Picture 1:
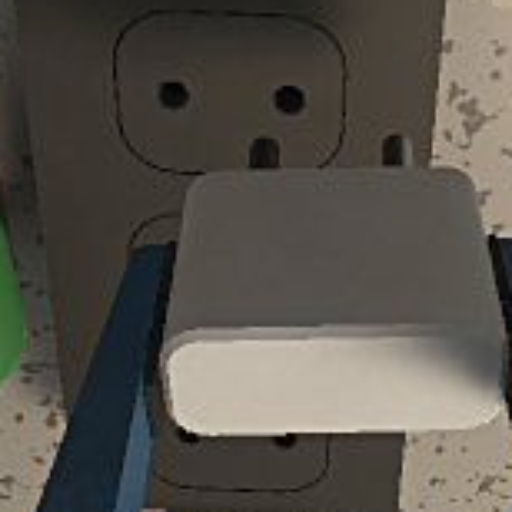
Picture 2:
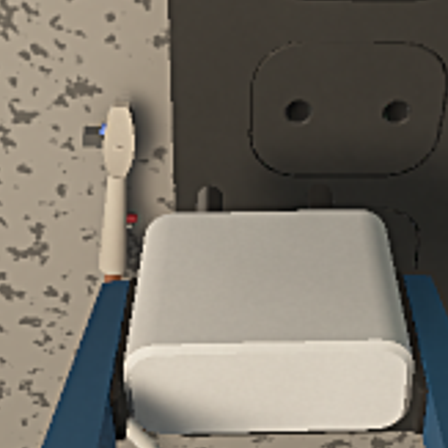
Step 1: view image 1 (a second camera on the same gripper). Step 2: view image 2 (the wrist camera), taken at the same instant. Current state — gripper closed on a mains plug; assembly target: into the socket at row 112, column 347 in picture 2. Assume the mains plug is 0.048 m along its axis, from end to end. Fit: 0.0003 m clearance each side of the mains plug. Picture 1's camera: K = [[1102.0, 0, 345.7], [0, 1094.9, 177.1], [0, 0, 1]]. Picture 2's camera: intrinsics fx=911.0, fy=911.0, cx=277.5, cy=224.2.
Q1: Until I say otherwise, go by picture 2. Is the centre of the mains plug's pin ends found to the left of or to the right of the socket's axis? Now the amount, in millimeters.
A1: 17.3 mm left

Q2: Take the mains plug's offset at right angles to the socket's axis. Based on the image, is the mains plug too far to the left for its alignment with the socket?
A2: Yes

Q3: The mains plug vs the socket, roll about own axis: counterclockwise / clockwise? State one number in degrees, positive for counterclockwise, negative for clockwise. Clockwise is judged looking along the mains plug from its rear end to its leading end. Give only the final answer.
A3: 3

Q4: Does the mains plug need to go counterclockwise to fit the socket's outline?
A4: No

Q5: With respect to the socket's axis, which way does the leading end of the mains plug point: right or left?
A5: right

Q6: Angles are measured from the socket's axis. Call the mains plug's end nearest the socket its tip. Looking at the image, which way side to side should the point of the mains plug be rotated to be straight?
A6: Left

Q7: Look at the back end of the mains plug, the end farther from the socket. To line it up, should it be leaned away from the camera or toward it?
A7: Away

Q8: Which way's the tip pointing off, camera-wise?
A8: Away from the camera.
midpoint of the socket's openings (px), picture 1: (230, 97)
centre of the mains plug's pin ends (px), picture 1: (330, 146)
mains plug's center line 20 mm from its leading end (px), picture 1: (332, 230)
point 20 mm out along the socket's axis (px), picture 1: (215, 158)
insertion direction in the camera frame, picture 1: [0.02, -0.52, 0.86]
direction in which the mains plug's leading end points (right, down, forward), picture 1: [-0.02, -0.57, 0.82]
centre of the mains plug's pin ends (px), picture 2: (265, 193)
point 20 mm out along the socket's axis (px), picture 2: (362, 173)
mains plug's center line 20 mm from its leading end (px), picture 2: (266, 263)
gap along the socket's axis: 21.1 mm
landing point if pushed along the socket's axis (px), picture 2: (259, 128)
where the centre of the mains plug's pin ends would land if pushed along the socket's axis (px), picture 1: (334, 82)
